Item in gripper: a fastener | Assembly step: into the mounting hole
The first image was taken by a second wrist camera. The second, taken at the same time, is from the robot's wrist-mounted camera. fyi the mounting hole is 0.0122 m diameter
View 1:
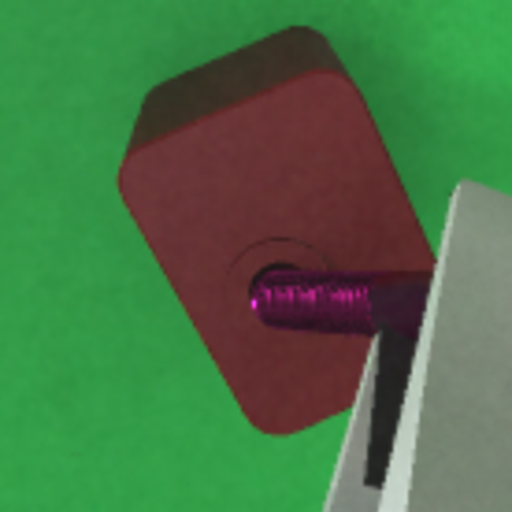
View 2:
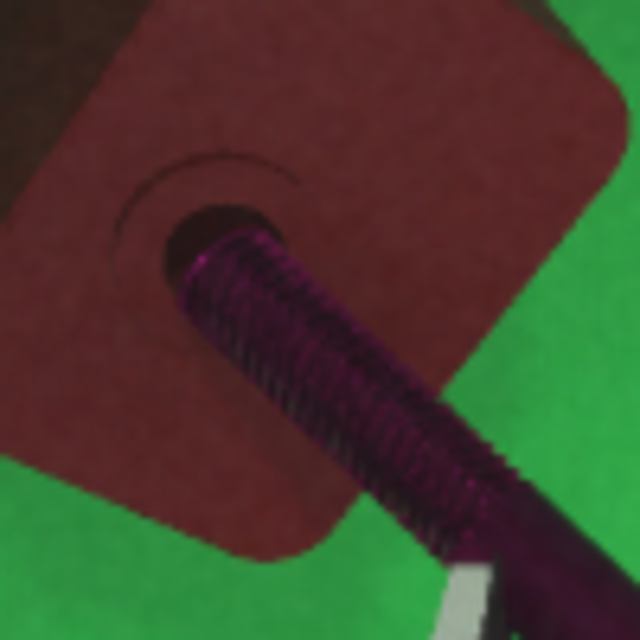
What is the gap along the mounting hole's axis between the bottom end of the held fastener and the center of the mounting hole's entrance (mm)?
3.1 mm

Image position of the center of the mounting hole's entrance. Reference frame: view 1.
x=280, y=291

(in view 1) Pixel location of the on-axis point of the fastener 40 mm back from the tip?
x=400, y=305

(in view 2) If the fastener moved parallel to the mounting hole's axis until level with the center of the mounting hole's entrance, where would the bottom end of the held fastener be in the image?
x=215, y=257

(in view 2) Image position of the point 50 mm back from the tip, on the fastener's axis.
x=581, y=613

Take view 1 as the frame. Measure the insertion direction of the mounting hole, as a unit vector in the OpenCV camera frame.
[-0.24, -0.35, 0.90]

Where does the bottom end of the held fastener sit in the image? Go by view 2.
x=222, y=272

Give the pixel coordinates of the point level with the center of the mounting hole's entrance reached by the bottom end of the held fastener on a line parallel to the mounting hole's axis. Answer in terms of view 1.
x=276, y=294

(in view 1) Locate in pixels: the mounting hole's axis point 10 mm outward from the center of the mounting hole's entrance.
x=283, y=308

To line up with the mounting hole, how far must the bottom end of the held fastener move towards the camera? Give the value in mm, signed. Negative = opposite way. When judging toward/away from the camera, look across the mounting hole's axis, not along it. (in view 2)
-0.7

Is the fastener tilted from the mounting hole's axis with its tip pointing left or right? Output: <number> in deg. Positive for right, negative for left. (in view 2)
-19

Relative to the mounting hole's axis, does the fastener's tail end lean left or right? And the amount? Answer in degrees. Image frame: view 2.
right, 19°

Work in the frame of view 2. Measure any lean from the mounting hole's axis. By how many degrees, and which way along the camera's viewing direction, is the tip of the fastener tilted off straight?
27° toward the camera

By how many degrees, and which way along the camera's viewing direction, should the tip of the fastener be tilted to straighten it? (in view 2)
27° away from the camera

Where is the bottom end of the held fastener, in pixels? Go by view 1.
x=277, y=299

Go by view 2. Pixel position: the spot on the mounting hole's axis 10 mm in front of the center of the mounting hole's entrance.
x=248, y=310

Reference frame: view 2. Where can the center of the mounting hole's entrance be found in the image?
x=225, y=260
